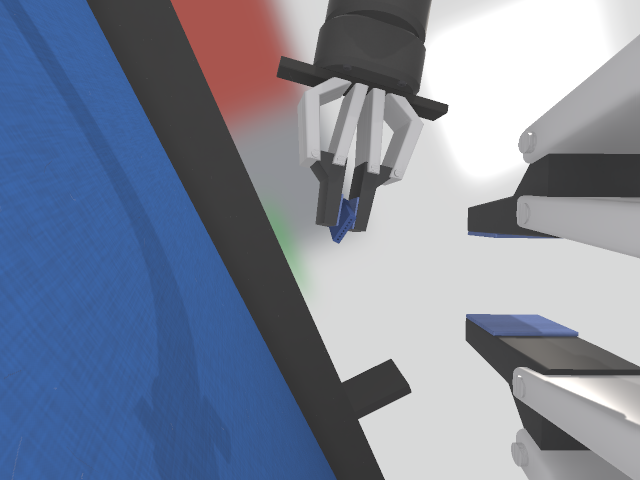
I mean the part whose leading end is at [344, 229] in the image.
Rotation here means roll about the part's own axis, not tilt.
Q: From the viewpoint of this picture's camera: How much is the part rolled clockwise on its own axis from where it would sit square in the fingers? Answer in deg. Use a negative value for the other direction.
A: 16
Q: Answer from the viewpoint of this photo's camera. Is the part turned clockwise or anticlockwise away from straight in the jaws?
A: clockwise
